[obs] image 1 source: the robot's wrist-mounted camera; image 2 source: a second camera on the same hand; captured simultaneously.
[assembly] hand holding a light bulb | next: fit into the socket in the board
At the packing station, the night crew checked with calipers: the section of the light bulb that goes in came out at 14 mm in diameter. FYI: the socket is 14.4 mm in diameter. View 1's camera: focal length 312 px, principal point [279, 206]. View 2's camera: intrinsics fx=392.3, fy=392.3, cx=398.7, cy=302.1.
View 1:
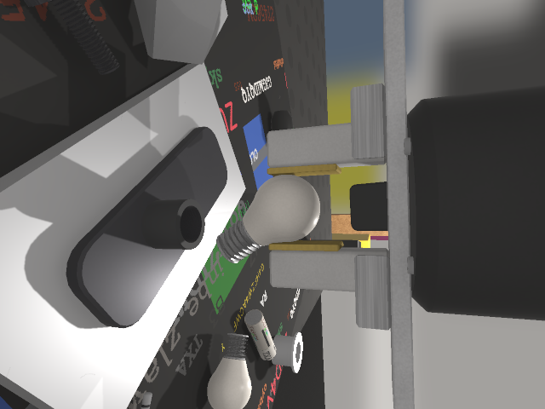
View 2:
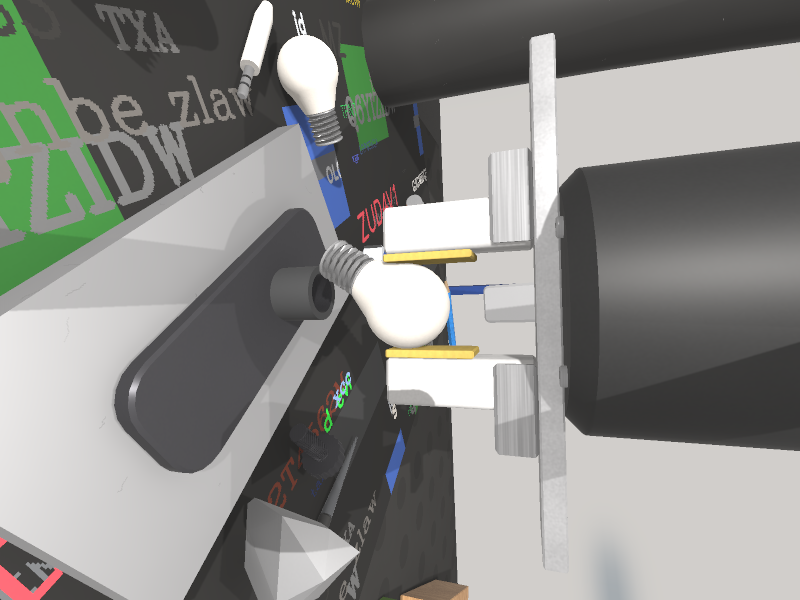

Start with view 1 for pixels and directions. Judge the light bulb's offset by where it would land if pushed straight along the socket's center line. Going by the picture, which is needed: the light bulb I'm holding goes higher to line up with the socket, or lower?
higher
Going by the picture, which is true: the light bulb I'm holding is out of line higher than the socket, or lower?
lower
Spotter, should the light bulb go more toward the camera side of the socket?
Yes
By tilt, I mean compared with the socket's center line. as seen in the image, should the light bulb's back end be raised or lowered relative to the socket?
it should be lowered.
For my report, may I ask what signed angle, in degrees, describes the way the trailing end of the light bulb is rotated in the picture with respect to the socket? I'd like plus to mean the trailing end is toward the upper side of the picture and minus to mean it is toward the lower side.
+32.7°
